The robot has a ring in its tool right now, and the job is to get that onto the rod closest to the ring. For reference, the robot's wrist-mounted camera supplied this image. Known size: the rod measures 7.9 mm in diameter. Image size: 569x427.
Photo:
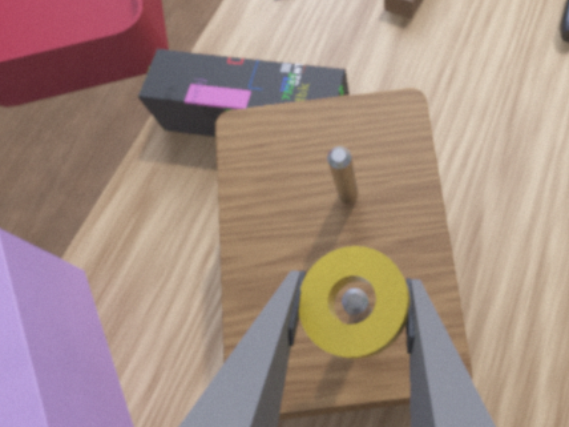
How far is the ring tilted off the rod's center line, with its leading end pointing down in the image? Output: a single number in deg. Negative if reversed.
2

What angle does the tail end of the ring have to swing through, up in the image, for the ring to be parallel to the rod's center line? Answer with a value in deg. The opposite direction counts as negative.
-2
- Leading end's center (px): (357, 304)
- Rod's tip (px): (354, 300)
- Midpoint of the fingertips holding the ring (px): (355, 282)
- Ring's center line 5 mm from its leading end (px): (353, 300)
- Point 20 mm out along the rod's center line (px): (348, 288)

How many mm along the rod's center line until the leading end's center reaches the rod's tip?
Unclear from nearly end-on: probably 7 to 22 mm. A side view would help.
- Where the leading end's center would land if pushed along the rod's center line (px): (360, 311)
